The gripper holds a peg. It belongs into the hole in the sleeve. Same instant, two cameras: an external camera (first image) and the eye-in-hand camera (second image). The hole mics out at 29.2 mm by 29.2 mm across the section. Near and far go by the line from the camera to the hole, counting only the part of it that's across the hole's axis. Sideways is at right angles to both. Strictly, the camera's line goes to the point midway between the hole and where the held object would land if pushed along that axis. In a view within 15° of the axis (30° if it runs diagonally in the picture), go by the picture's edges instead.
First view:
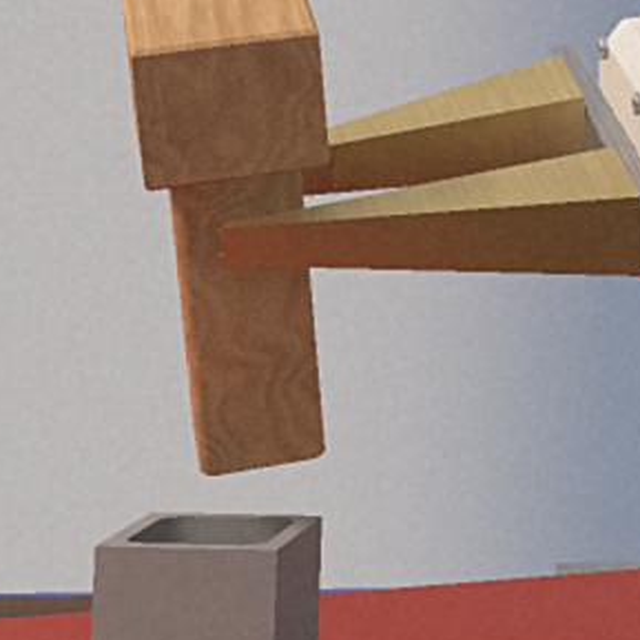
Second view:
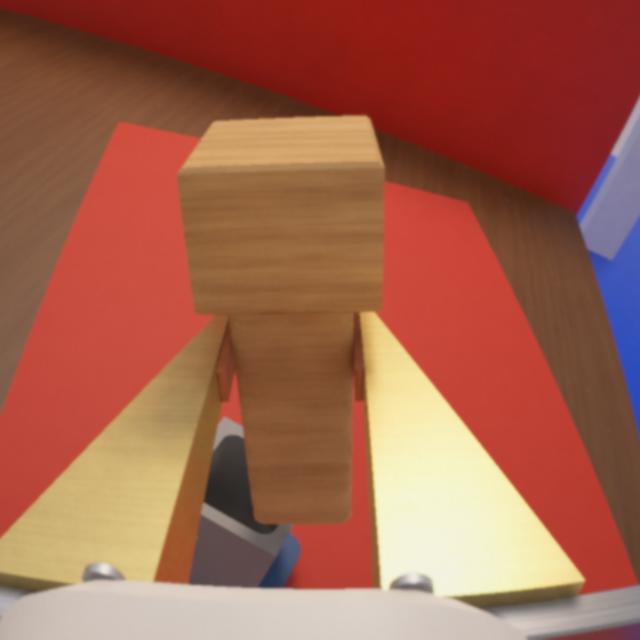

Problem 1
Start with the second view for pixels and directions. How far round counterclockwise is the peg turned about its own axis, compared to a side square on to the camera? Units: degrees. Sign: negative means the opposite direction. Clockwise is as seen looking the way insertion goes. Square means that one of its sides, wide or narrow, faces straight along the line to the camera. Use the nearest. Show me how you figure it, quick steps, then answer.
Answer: Across its tip, its midline runs from [259, 490] to [348, 490]
Square to the camera, that would run from [259, 492] to [347, 487]
So it's rolled about 4° clockwise
So: -4
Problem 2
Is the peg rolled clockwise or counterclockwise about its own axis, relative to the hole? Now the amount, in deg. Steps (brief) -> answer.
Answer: Across its tip, its midline runs from [259, 490] to [348, 490]
Matched to the hole, that would run from [263, 479] to [345, 501]
So it's rolled about 20° counterclockwise
So: Counterclockwise, 20°
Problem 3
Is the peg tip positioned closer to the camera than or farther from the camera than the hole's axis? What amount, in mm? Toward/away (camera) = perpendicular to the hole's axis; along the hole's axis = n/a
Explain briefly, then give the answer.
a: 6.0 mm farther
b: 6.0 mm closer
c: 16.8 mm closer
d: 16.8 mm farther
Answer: The second view: tip at [303, 490], hole at [248, 482]
The first view: tip at [258, 439], hole at [212, 530]
Let g be the gap along the axis, d the offset away from the second view's camera, and s the offset to the right in the second view
s ≈ 15.7 mm
In the second view it looks 3.8 mm out along the axis: 0.58 g + 0.81 d - 0.06 s = 3.8
In the first view it looks 18.8 mm out along the axis: 0.98 g + 0.04 d + 0.18 s = 18.8
Solving: g = 16.5 mm, d = -6.0 mm
So: b
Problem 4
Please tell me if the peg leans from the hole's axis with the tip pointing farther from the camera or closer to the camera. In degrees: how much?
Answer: Closer, 3°
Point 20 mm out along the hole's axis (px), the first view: [215, 434]
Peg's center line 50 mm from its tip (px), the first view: [238, 228]
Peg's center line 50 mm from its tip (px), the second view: [296, 344]
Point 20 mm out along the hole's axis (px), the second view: [264, 445]
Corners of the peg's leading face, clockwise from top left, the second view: [263, 459], [347, 459], [348, 523], [255, 523]
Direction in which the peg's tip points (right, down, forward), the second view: [0.05, 0.89, 0.45]
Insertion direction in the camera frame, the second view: [-0.27, 0.78, 0.57]
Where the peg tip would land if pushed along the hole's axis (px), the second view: [287, 518]
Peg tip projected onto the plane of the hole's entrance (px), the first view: [256, 516]
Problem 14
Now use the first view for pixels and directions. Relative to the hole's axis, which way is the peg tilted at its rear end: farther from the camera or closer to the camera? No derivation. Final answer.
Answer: Closer
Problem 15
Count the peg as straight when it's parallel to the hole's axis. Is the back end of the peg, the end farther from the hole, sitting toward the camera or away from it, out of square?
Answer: Toward the camera
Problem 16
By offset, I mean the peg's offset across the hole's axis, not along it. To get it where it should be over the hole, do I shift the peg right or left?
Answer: left
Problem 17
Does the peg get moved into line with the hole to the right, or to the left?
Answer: left
